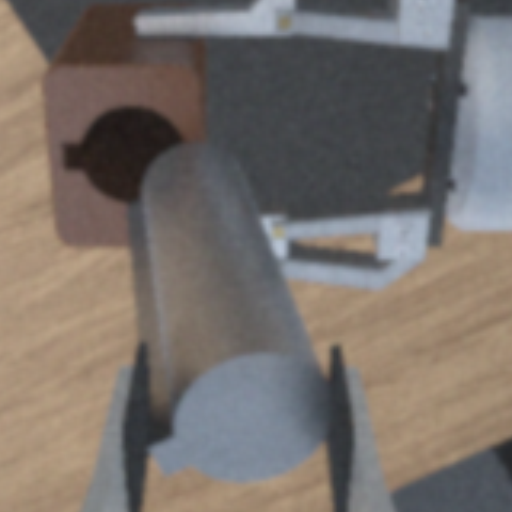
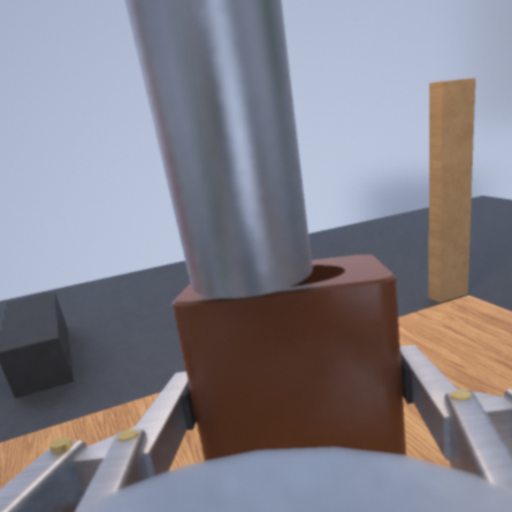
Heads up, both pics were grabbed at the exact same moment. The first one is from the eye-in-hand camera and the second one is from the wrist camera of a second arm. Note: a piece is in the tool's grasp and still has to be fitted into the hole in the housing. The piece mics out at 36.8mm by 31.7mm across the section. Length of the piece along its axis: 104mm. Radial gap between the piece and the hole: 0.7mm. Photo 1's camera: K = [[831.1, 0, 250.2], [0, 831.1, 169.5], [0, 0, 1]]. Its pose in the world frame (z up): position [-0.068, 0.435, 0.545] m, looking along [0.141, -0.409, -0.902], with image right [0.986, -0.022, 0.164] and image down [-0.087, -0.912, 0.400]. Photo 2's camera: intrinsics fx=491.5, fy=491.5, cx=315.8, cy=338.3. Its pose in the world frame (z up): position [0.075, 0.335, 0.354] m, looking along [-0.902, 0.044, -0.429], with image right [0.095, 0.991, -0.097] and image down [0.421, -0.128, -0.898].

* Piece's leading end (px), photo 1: [194, 190]
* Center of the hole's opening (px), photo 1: [133, 156]
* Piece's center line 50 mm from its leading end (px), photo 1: [217, 276]
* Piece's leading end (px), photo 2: [252, 275]
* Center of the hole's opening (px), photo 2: [290, 275]
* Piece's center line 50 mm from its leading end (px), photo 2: [214, 56]
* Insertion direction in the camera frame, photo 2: [0.11, 0.95, 0.31]
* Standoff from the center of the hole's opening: 4.7 mm
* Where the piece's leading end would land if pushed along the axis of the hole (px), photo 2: [255, 292]
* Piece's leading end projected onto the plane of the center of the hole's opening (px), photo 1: [194, 183]
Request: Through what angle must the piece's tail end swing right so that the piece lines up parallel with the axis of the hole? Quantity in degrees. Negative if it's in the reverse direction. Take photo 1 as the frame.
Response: -8.0
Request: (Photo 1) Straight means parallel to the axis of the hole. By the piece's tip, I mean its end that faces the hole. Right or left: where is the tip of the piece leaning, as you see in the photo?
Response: left
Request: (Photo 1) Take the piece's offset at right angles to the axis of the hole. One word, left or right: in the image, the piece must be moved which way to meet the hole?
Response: left
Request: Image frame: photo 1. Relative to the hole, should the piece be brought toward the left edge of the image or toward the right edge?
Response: It should be brought toward the left edge.
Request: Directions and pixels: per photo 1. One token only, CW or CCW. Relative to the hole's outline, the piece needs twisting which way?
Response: CW
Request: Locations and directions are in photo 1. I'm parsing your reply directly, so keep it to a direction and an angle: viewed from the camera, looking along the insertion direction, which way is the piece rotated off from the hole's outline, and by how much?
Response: counterclockwise 21.9°
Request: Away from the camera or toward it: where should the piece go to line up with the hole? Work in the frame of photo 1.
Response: Toward it
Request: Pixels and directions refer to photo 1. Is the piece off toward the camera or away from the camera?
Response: away from the camera
